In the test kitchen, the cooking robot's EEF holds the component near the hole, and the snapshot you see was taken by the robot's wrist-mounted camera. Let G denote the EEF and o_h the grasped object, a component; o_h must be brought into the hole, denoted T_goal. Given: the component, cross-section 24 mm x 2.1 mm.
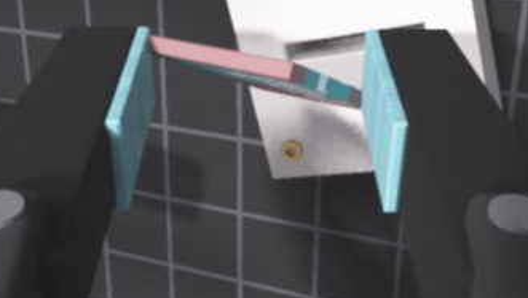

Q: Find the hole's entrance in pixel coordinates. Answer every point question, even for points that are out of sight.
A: (352, 43)
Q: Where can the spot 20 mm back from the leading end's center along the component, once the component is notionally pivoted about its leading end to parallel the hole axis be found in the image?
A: (282, 145)
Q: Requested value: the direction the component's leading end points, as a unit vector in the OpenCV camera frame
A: [0.53, 0.14, 0.84]
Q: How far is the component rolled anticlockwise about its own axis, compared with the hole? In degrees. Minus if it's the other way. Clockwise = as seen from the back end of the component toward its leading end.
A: -17
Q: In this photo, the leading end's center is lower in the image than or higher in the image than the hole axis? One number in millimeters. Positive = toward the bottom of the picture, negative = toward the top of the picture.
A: +4
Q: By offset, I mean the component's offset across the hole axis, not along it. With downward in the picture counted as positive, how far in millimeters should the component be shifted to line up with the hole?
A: -4 mm
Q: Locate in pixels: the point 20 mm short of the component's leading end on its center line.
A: (259, 73)
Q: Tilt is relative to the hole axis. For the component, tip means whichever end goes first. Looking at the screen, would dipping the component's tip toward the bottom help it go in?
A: No
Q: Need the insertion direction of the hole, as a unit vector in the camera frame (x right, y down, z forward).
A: [0.37, -0.34, 0.86]
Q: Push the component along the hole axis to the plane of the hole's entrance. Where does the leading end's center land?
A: (352, 68)
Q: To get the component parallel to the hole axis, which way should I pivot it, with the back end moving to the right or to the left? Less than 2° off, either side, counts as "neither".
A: right
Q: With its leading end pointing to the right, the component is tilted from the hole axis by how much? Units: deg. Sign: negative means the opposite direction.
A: +13
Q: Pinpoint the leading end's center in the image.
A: (326, 96)
